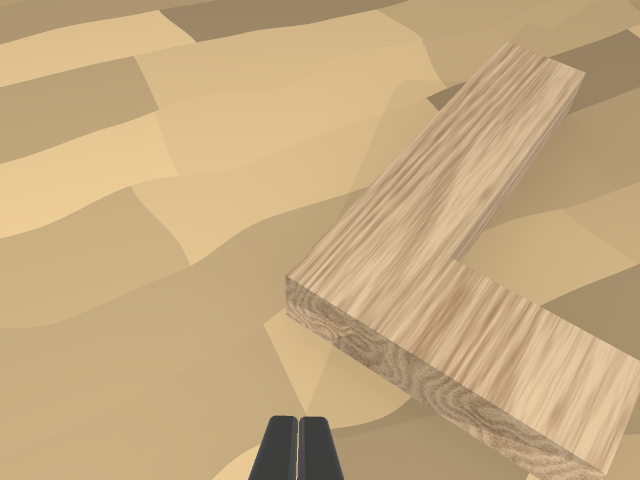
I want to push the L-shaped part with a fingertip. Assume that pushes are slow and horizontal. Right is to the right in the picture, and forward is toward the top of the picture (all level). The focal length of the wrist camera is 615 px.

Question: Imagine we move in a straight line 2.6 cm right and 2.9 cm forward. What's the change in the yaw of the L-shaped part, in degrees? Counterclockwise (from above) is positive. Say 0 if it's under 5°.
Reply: 0

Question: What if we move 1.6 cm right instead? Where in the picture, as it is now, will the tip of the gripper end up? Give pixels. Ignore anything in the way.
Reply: (378, 444)
